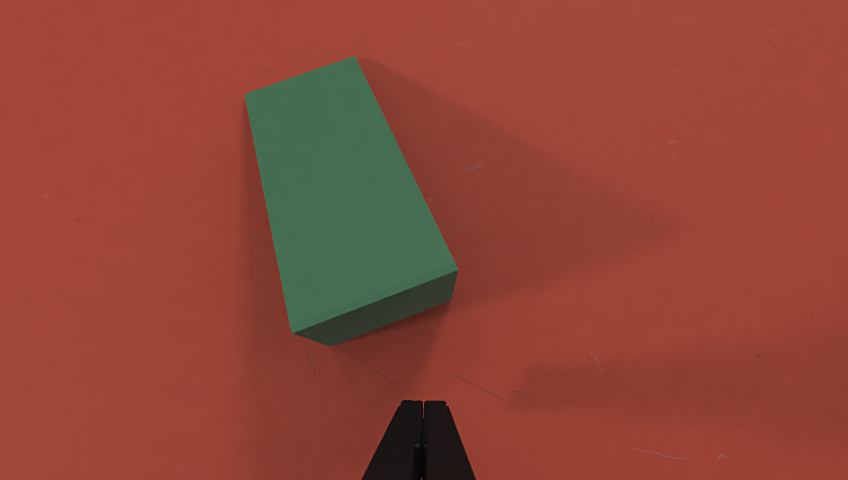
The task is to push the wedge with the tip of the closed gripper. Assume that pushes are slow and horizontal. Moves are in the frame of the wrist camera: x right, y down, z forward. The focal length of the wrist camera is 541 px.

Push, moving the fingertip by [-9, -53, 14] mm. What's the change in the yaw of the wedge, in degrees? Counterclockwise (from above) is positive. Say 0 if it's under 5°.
11
